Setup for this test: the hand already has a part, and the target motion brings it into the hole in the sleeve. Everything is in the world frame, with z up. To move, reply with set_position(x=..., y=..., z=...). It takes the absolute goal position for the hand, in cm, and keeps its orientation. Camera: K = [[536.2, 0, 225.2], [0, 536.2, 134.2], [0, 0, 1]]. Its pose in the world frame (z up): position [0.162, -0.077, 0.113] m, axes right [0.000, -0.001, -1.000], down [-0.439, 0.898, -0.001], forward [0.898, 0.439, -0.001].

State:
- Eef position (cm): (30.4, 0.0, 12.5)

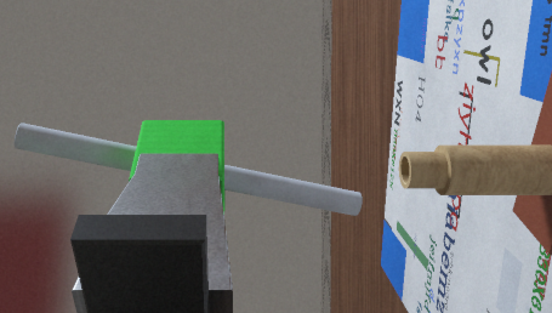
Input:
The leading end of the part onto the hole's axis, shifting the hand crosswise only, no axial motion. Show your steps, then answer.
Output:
Now at (30.4, 0.0, 12.5)
Move by (0.6, -0.9, 0.0)
x: 30.4 + 0.6 = 31.0
y: 0.0 - 0.9 = -0.9
z: 12.5 + 0.0 = 12.5
=> set_position(x=31.0, y=-0.9, z=12.5)

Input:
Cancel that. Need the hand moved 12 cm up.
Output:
set_position(x=30.4, y=0.0, z=24.5)
